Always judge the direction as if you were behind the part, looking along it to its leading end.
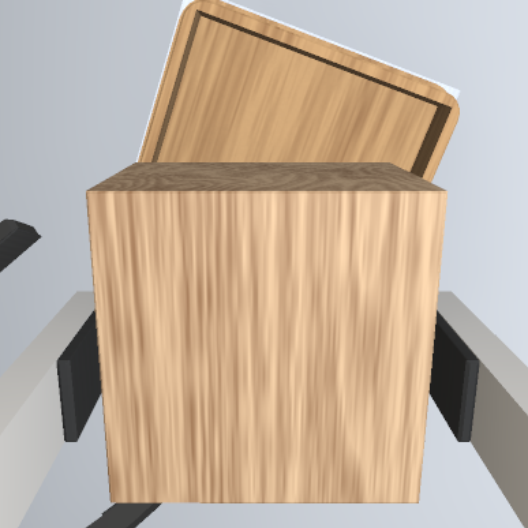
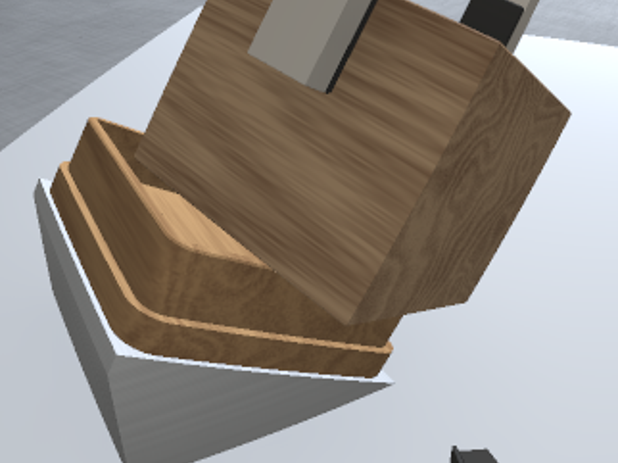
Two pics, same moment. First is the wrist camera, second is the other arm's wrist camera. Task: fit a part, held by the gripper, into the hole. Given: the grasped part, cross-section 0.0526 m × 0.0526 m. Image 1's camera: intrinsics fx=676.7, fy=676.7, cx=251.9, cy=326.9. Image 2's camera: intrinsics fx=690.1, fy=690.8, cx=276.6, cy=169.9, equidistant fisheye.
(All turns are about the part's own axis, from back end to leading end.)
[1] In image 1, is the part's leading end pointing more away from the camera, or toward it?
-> away
